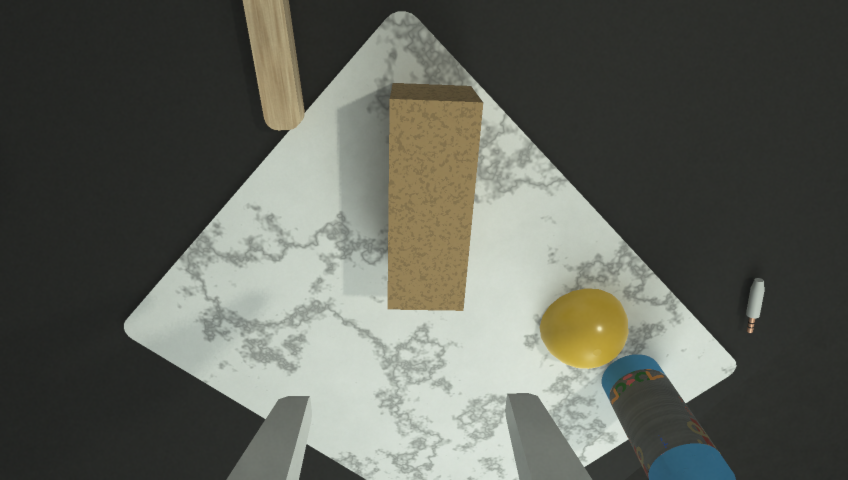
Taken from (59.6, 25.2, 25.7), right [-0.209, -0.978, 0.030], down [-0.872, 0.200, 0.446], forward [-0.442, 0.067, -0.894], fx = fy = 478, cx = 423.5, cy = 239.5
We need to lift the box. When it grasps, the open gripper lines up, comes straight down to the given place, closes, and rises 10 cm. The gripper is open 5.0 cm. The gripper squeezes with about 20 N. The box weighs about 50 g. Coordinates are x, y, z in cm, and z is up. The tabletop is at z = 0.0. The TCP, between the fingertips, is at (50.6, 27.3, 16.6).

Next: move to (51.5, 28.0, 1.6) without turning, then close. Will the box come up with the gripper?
No.

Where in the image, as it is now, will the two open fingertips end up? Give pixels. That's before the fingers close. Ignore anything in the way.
(343, 180) and (438, 180)
